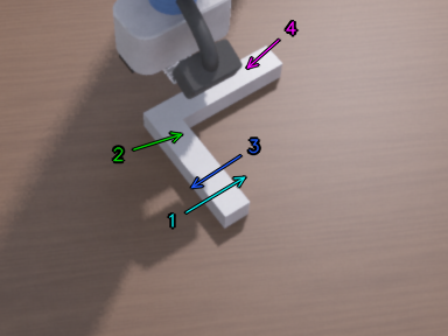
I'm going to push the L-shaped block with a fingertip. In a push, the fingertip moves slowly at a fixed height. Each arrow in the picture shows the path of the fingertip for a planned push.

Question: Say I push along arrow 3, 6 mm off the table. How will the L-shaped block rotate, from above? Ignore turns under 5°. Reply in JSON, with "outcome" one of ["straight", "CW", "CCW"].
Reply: {"outcome": "CW"}
